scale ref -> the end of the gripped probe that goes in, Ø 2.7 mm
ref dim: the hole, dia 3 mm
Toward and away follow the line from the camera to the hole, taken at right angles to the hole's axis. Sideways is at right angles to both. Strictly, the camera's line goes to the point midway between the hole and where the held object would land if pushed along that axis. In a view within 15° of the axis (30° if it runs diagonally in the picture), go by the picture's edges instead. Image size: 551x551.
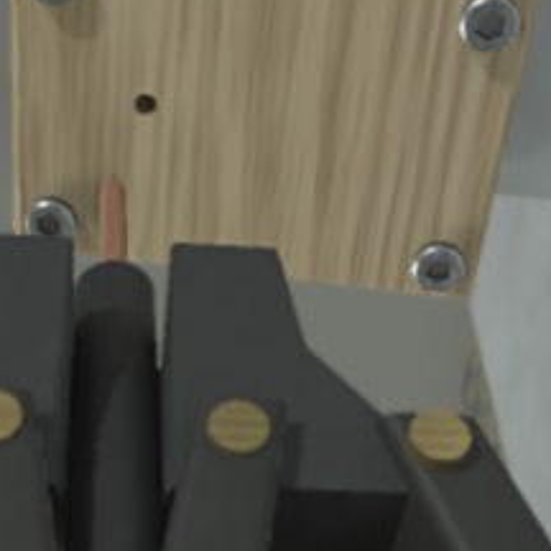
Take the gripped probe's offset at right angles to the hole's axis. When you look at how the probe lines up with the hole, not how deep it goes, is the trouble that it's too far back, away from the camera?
No
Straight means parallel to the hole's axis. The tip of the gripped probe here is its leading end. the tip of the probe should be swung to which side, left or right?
right
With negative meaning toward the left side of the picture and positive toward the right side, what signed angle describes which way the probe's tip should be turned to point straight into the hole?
+10°
